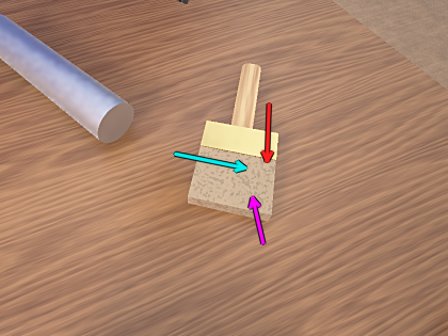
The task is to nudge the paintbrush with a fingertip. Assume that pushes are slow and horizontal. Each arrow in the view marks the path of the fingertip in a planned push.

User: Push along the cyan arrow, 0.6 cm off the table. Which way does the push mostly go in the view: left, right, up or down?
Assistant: right

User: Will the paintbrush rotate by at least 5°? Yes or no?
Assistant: Yes
